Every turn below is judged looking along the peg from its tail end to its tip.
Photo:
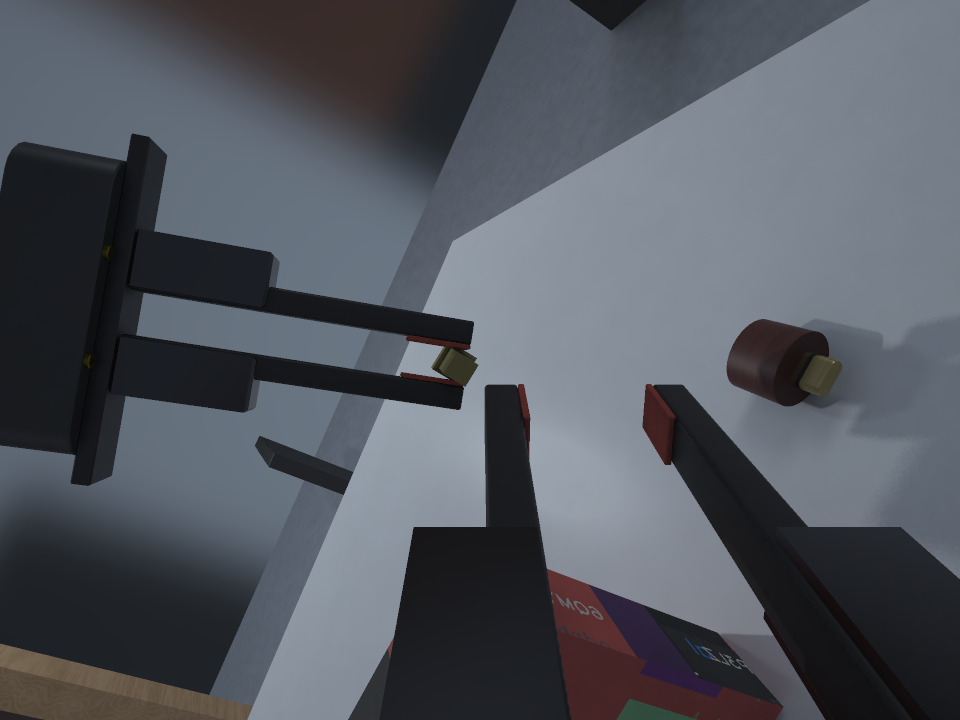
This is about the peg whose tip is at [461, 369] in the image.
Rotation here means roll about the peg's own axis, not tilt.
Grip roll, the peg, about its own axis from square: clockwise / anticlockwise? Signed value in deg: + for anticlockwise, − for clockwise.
+22
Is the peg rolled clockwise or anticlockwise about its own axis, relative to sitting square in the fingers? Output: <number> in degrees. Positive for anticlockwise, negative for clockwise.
+22
